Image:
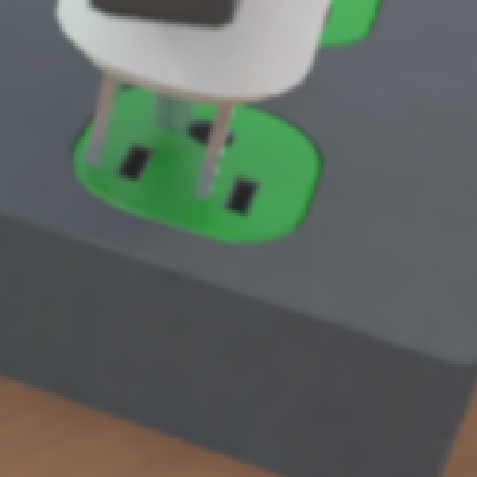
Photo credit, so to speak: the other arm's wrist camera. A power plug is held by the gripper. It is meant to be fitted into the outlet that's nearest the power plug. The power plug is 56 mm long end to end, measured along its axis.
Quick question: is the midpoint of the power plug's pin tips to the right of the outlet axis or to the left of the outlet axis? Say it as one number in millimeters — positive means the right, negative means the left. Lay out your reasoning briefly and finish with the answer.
Leading end at (159, 146), outlet at (199, 156)
Gap along the axis ≈ 1.8 mm
Pushed straight in, it lands at (157, 159)
Its miss has a component of 40.3 px to the left
Scale that way ≈ 8.63 px/mm
Offset = 40.3 / 8.63 = 4.7 mm
=> -4.7
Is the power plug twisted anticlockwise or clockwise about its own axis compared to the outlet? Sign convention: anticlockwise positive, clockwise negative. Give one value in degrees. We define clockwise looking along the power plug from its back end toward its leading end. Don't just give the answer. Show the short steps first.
Across its leading end, its midline runs from (101, 128) to (219, 163)
Matched to the outlet, that would run from (102, 127) to (218, 165)
So it's rolled about 4° anticlockwise
=> 4
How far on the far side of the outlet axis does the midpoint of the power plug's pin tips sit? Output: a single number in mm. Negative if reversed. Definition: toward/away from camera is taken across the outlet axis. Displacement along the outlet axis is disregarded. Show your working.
Leading end at (159, 146), outlet at (199, 156)
Gap along the axis ≈ 1.8 mm
Pushed straight in, it lands at (157, 159)
Its miss has a component of 12.1 px nearer to the camera
Scale that way ≈ 4.58 px/mm
Offset = 12.1 / 4.58 = 2.6 mm
=> -2.6
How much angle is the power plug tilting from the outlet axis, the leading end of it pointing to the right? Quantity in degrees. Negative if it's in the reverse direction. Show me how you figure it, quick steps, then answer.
Leading end at (159, 146)
10 mm back along its center line: (178, 73)
If it were straight, that would be at (176, 72)
The difference has a component of 2.0 px to the right
At about 8.95 px/mm, that's 2.0 / 8.95 = 0.2 mm
Its back end leans asin(0.2 / 10) = 1° that way, so its leading end points to the left
=> -1
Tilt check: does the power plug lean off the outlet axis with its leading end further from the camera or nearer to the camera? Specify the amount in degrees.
0 deg
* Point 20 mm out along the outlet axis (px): (234, 7)
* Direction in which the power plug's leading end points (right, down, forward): [-0.15, 0.85, 0.50]
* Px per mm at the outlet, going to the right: 8.6
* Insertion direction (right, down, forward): [-0.13, 0.86, 0.49]
